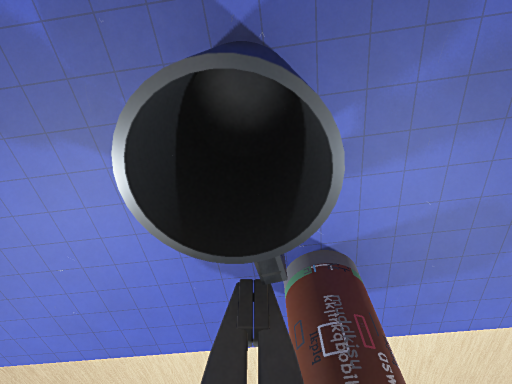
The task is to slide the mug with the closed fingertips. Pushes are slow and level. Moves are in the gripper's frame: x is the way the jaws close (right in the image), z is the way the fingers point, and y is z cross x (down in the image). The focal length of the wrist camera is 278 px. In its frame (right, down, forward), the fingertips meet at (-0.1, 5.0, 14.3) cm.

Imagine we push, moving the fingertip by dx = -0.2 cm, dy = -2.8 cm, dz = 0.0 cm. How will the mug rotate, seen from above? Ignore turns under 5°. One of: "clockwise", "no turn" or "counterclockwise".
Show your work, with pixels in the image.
The push goes from (253, 288) to (249, 246).
In the image, it goes mostly up.
The center of mass is at (243, 139). Projected to the push's height, it's at (239, 166).
The push's line passes through the center of mass.
Pushing up, through the center of mass, slides it with almost no turn.
Answer: no turn

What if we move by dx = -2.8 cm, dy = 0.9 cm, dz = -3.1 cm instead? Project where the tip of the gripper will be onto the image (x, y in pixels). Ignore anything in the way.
(188, 358)

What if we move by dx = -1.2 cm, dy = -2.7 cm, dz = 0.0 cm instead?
(227, 248)

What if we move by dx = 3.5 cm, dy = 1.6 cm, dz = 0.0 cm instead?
(318, 309)

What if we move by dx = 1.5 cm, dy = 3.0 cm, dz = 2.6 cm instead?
(277, 288)

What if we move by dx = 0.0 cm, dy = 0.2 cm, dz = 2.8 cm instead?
(253, 254)

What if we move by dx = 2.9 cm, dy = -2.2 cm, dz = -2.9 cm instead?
(329, 309)
